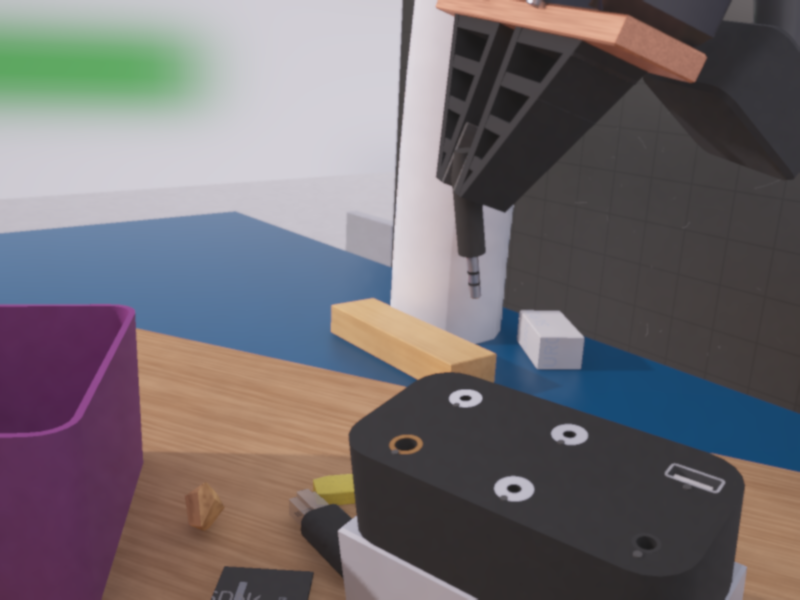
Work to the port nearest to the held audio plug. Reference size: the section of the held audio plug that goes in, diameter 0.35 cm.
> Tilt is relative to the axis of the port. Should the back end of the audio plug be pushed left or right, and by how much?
Right, 3°

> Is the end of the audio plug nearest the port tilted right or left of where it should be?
right

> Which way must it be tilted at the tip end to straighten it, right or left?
left

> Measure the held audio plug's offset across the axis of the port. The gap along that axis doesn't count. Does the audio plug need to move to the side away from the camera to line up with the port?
No

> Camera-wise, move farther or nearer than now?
Nearer

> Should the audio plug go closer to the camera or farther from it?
Closer

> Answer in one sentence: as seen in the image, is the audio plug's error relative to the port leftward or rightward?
Its error is rightward.
